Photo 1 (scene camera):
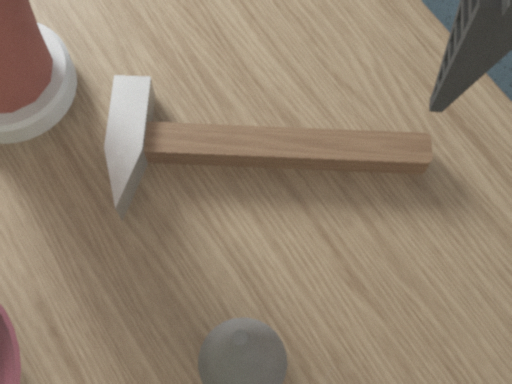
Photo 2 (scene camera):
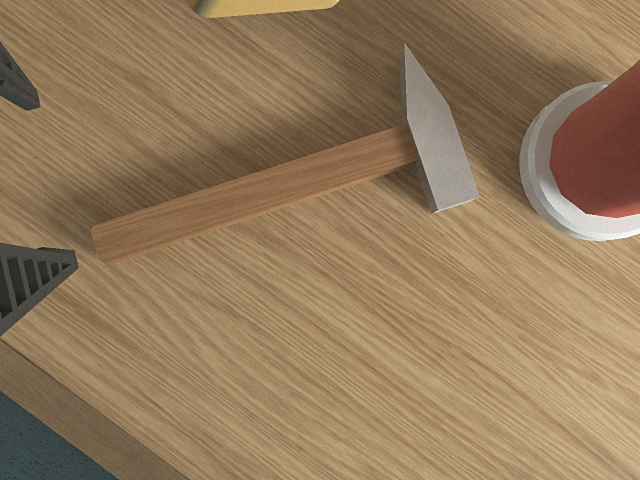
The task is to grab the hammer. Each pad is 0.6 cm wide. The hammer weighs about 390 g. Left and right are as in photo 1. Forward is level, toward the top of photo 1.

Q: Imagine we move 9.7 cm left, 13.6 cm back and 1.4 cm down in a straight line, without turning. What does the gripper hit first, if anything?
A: Nothing
